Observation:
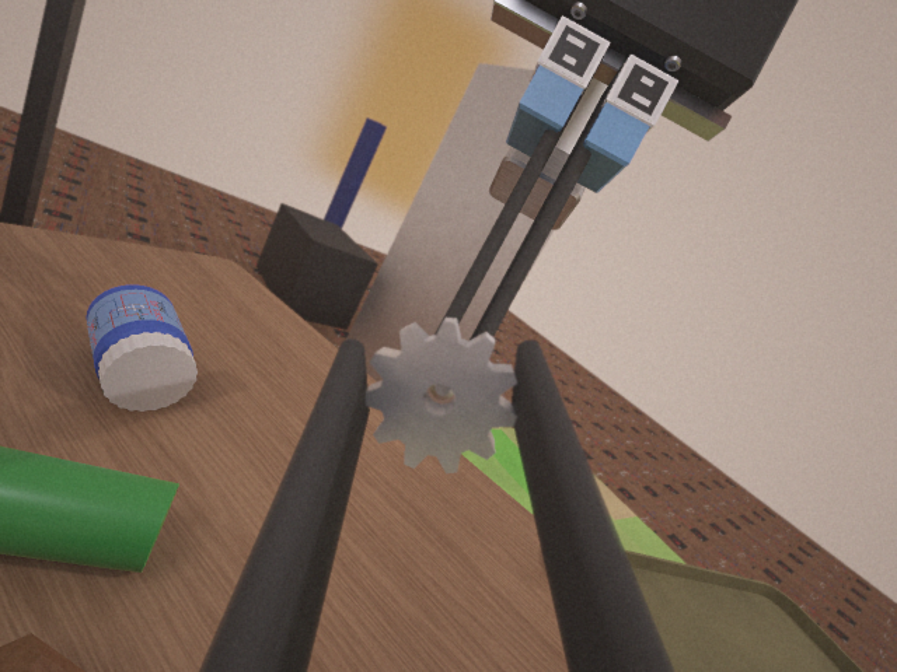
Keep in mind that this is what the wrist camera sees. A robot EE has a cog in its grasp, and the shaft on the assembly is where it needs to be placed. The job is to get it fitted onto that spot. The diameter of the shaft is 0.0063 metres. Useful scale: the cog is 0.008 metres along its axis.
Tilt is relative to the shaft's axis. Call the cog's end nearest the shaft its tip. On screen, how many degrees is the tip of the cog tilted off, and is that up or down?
5°, up
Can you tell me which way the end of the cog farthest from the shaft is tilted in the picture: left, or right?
Left
